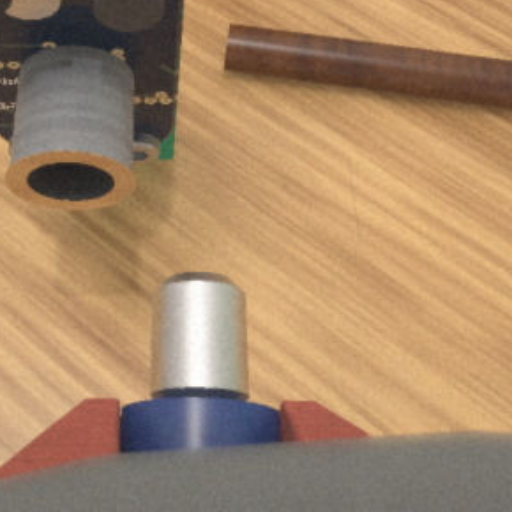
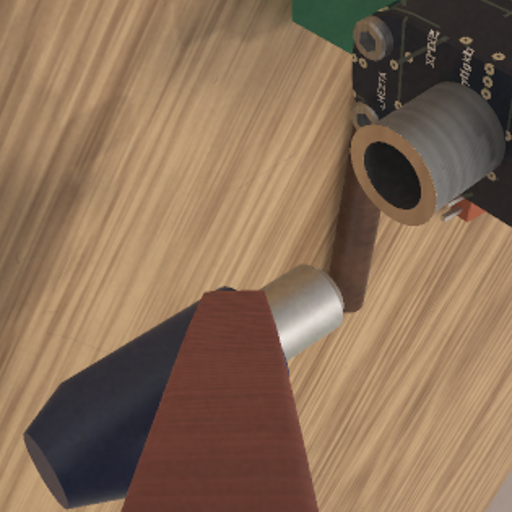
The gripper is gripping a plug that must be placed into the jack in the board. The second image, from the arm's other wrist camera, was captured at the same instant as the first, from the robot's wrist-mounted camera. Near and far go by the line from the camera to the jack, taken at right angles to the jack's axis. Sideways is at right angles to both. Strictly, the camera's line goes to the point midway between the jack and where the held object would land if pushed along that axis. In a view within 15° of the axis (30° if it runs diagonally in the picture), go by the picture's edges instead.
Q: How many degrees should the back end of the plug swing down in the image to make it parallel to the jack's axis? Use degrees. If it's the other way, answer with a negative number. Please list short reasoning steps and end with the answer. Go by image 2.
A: Tip at (326, 290)
30 mm back along its center line: (155, 400)
If it were straight, that would be at (160, 408)
The difference has a component of 9.9 px up in the image
At about 7.74 px/mm, that's 9.9 / 7.74 = 1.3 mm
Its back end leans asin(1.3 / 30) = 2° that way, so its tip points down in the image
Final answer: 2

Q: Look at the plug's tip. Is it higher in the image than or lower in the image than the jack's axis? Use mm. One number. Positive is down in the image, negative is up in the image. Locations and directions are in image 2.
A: 8.0

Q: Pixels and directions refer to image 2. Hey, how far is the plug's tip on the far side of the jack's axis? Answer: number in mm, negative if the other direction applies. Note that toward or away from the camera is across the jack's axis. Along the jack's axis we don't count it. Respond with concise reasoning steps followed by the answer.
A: Image 2: tip at (326, 290), jack at (391, 175)
Image 1: tip at (198, 281), jack at (70, 182)
Let g be the gap along the axis, d the offset away from image 2's camera, and s the offset downward in image 2
s ≈ 8.0 mm
In image 2 it looks 17.1 mm out along the axis: 0.82 g + 0.57 d - 0.02 s = 17.1
In image 1 it looks 15.1 mm across the axis (right is positive): 0.88 d + 0.48 s = 15.1
Solving: g = 12.2 mm, d = 12.8 mm
Final answer: 12.8
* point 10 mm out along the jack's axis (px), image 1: (66, 261)
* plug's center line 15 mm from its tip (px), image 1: (199, 422)
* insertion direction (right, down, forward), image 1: [0.01, -0.84, 0.54]
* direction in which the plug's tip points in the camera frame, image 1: [0.03, -0.86, 0.51]
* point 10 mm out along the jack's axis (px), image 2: (340, 210)
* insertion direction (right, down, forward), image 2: [0.78, -0.46, 0.43]
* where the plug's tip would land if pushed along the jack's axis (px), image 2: (384, 249)
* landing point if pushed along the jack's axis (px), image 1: (195, 185)

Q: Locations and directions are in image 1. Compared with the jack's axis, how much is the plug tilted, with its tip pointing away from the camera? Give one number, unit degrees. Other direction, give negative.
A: -2

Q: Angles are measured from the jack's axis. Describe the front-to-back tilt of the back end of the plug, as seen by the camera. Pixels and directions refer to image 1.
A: Leaning away from the camera
